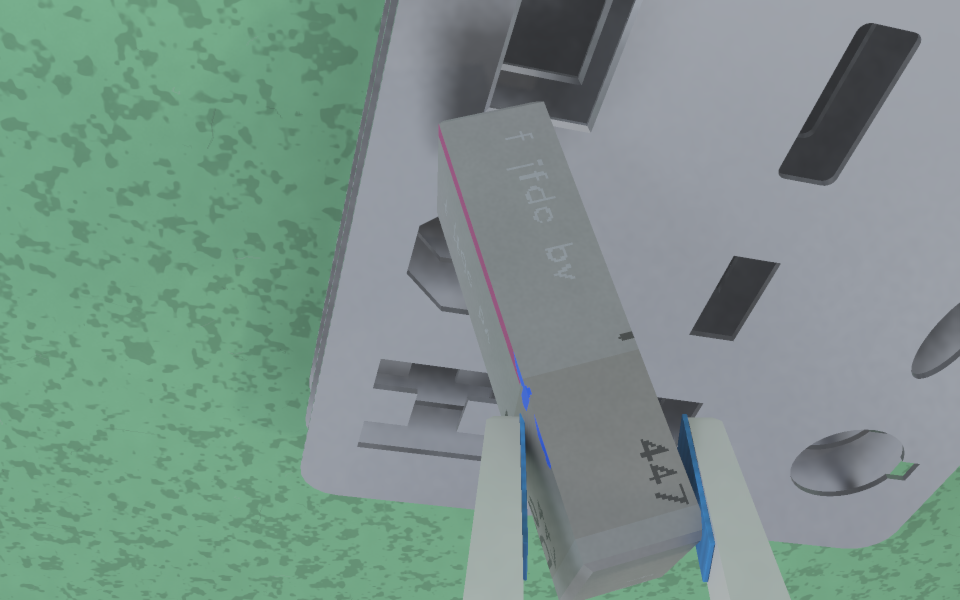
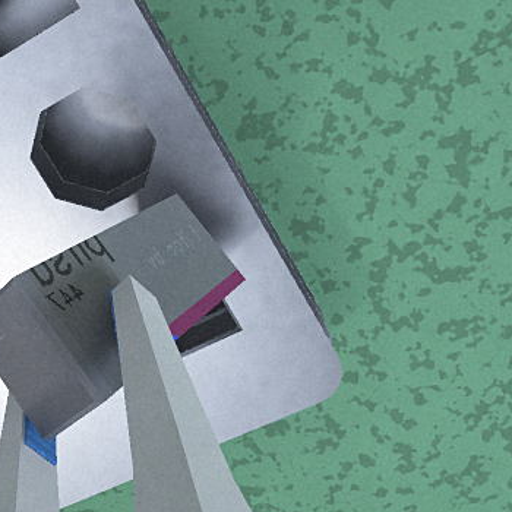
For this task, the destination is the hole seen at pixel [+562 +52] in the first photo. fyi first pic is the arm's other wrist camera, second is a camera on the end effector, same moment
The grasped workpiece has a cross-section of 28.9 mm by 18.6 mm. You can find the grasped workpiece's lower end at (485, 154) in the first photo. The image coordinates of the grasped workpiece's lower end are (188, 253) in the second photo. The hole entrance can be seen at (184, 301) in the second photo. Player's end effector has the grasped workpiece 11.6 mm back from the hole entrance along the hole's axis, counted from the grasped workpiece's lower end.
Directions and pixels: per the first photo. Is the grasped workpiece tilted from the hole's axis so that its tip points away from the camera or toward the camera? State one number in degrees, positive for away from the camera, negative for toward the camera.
-21
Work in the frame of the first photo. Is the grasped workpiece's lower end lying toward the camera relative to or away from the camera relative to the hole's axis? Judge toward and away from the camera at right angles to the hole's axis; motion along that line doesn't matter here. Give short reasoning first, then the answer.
The first photo: tip at (485, 154), hole at (562, 52)
The second photo: tip at (188, 253), hole at (184, 301)
Let g be the gap along the axis, d the offset away from the first photo's camera, and s the offset to the right in the first photo
s ≈ -16.1 mm
In the first photo it looks 15.1 mm out along the axis: 0.53 g + 0.84 d + 0.07 s = 15.1
In the second photo it looks -13.0 mm out along the axis: 0.43 g - 0.58 d + 0.69 s = -13.0
Solving: g = 11.7 mm, d = 11.9 mm
=> away
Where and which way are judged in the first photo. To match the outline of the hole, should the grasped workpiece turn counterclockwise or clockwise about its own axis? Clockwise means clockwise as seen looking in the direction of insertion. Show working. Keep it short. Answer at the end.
Across its tip, its midline runs from (442, 164) to (527, 145)
Matched to the hole, that would run from (443, 157) to (525, 152)
So it's rolled about 14° counterclockwise
=> clockwise
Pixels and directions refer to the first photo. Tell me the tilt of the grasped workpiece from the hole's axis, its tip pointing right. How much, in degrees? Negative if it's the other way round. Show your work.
Tip at (485, 154)
50 mm back along its center line: (571, 404)
If it were straight, that would be at (499, 359)
The difference has a component of 63.7 px right
At about 6.43 px/mm, that's 63.7 / 6.43 = 9.9 mm
Its tail end leans asin(9.9 / 50) = 11° that way, so its tip points left
=> -11
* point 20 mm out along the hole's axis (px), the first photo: (573, 116)
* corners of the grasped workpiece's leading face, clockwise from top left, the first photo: (443, 120), (534, 101), (521, 184), (441, 202)
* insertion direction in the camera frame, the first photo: [-0.04, -0.71, 0.70]
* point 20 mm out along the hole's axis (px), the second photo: (184, 333)
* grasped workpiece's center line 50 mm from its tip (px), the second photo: (98, 314)
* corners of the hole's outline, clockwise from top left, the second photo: (129, 274), (189, 245), (238, 328), (179, 355)
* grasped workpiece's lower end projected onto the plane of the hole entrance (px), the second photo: (188, 238)
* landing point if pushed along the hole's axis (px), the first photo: (482, 117)
